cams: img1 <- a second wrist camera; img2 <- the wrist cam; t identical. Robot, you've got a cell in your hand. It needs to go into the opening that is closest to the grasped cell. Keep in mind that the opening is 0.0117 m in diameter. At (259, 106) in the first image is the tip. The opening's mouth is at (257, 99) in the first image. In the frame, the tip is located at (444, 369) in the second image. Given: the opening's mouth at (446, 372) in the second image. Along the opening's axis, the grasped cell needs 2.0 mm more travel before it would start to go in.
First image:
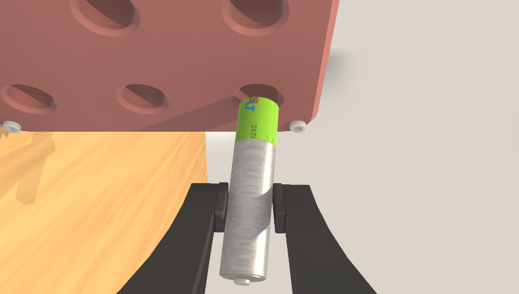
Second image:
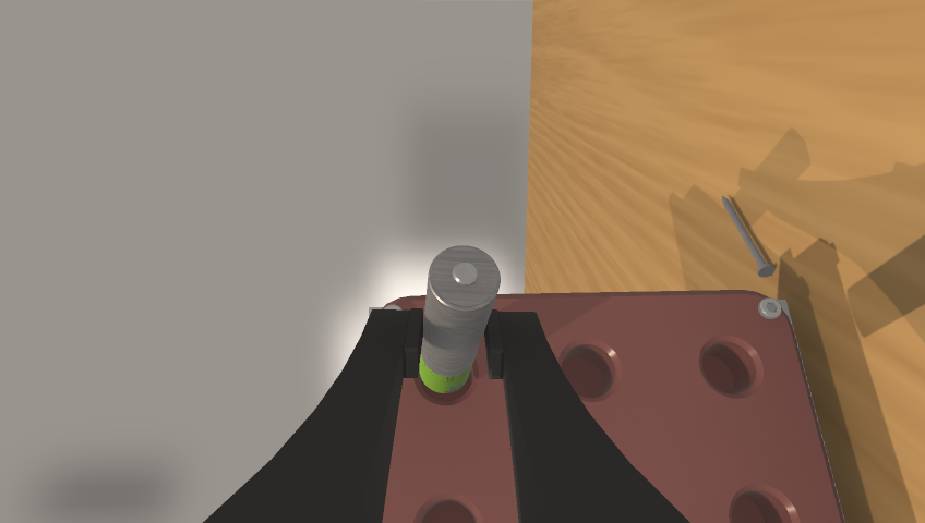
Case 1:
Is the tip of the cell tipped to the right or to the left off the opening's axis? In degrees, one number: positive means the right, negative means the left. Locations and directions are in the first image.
4

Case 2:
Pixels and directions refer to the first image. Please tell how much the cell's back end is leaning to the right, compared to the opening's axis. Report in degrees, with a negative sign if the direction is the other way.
-4
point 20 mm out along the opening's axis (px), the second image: (445, 346)
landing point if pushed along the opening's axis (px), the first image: (259, 100)

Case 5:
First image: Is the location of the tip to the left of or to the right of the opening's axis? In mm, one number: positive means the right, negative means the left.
0.3
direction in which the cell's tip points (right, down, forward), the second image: [-0.10, 0.47, 0.88]

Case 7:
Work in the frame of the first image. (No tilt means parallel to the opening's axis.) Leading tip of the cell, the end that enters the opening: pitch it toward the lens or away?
Away

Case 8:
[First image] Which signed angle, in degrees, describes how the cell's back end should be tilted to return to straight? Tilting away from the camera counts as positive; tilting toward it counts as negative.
-3°
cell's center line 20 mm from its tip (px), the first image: (252, 176)
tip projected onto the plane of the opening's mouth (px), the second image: (444, 371)
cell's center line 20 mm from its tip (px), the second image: (451, 335)

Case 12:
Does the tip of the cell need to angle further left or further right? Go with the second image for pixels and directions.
Further right
